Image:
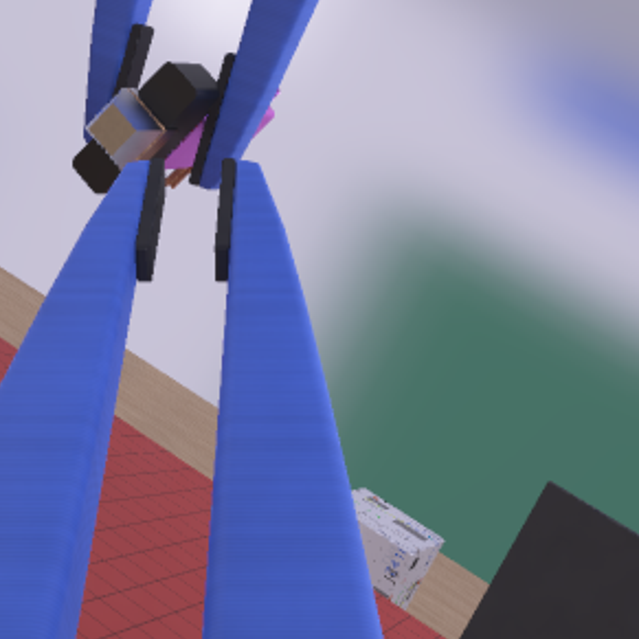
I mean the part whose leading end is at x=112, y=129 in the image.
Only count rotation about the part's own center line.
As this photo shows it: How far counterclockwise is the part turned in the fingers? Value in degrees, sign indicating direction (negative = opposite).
-30
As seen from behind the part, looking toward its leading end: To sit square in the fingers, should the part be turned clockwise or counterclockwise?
clockwise
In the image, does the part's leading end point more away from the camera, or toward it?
toward
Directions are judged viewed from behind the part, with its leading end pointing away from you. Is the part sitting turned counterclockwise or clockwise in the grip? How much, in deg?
counterclockwise, 30°
